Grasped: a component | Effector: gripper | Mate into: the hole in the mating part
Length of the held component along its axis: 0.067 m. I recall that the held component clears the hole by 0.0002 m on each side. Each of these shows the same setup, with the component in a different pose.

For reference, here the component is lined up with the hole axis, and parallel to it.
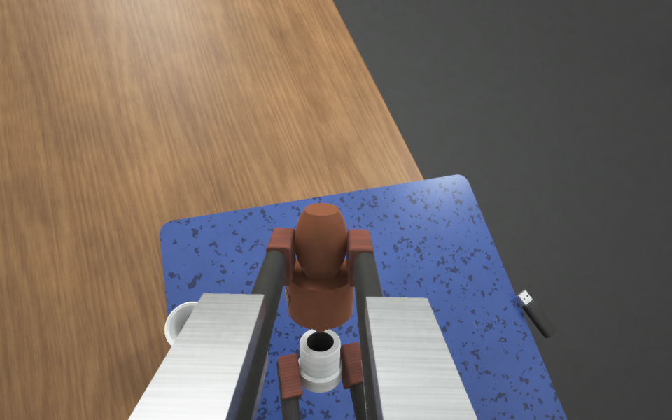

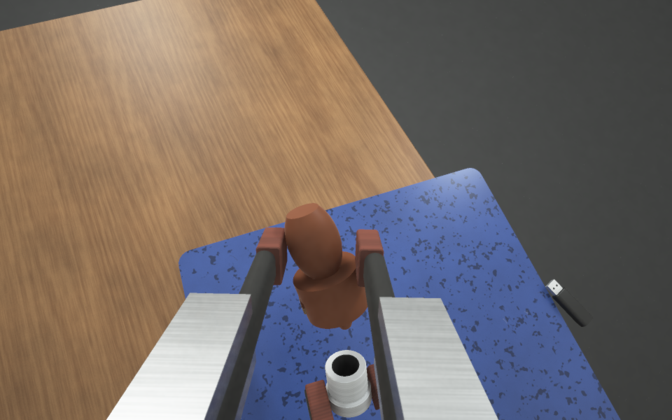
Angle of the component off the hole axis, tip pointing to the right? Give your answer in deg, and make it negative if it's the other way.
+12

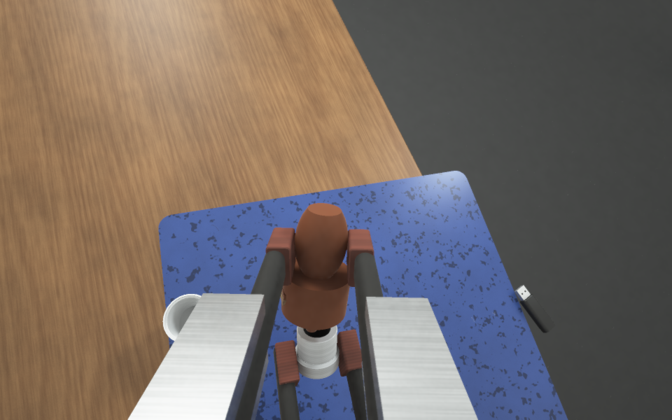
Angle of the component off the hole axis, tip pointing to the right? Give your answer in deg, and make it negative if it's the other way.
-5

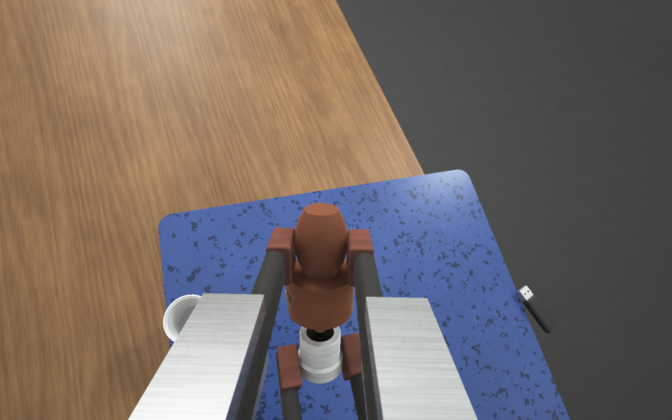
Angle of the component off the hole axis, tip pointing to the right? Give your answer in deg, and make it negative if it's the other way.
0

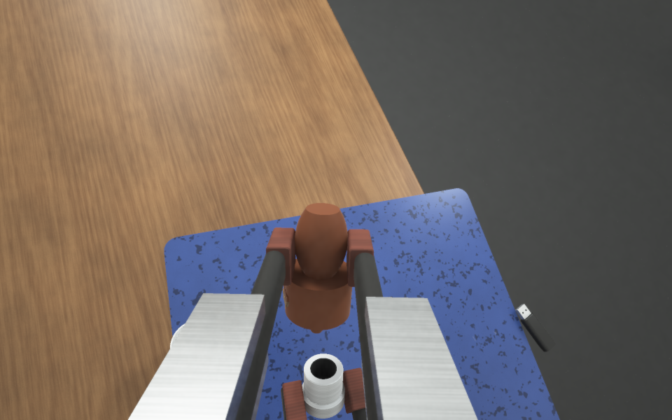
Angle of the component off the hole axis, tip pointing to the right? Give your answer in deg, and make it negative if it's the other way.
-2

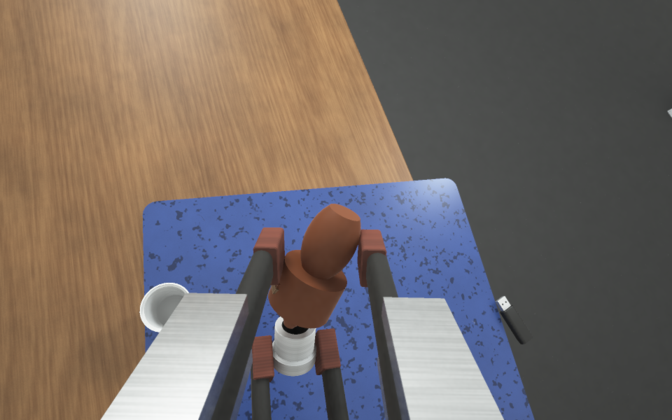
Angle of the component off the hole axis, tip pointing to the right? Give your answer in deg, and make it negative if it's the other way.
-19

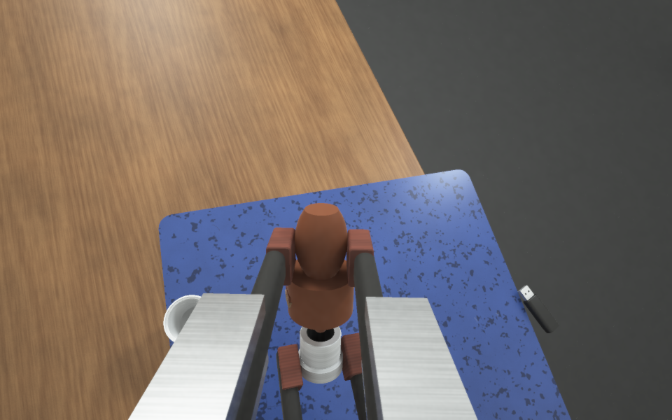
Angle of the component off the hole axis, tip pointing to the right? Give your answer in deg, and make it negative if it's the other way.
0

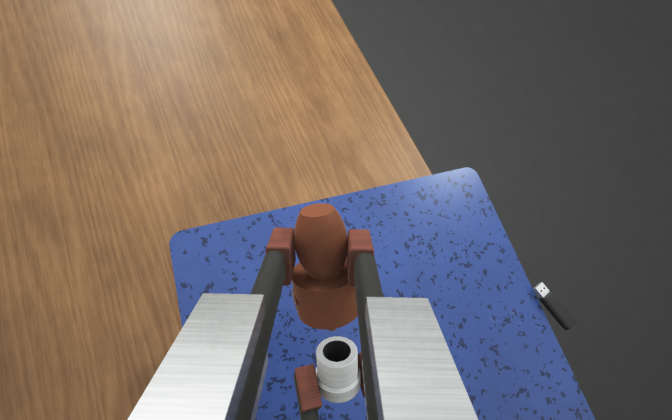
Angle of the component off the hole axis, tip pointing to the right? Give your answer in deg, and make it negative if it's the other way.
+4
